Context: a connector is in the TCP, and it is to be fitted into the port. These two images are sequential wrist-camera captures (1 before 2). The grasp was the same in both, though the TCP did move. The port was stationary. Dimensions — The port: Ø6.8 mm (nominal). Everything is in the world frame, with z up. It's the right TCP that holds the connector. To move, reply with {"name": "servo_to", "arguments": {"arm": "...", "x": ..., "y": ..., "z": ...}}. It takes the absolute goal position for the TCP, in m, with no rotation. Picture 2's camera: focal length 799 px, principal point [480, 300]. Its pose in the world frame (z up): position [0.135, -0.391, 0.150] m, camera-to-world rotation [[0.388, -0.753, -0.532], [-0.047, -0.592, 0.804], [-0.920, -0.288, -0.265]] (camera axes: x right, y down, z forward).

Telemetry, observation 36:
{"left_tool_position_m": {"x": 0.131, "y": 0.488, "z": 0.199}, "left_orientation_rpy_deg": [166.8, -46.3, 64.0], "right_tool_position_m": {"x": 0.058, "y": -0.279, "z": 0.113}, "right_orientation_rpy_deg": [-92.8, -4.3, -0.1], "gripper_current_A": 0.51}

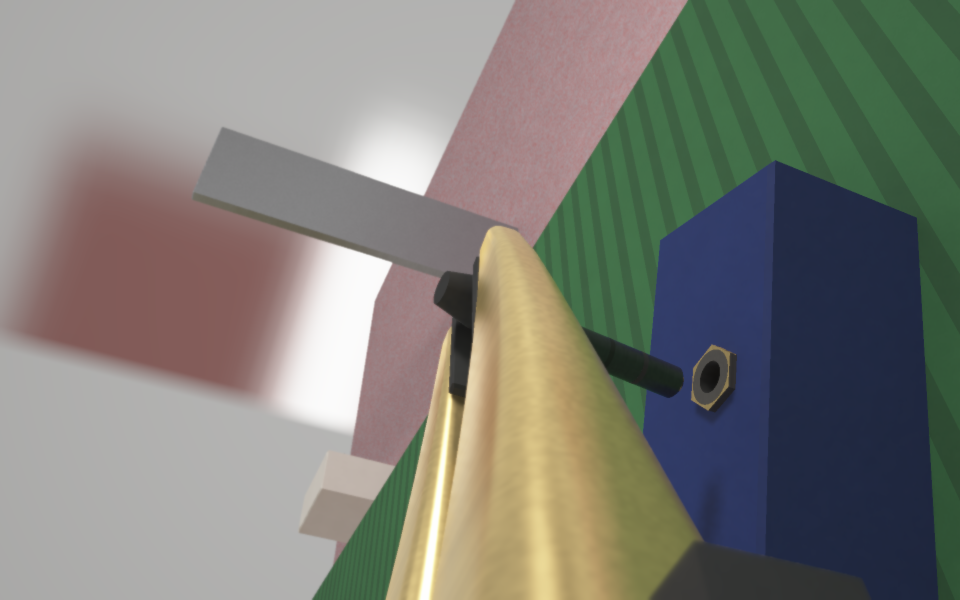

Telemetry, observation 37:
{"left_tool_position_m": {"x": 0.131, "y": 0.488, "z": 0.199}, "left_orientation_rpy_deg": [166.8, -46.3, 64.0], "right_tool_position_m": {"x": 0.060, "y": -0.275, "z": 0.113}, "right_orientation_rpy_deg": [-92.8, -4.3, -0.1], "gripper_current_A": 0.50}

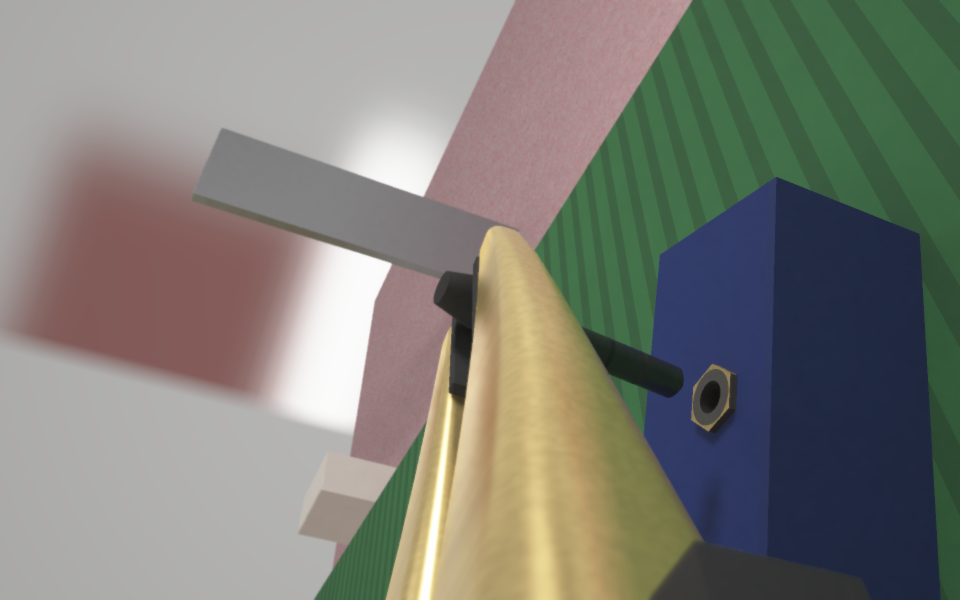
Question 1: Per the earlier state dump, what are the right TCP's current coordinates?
{"x": 0.060, "y": -0.275, "z": 0.113}
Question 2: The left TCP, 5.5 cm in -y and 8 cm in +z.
{"name": "servo_to", "arguments": {"arm": "left", "x": 0.131, "y": 0.433, "z": 0.279}}
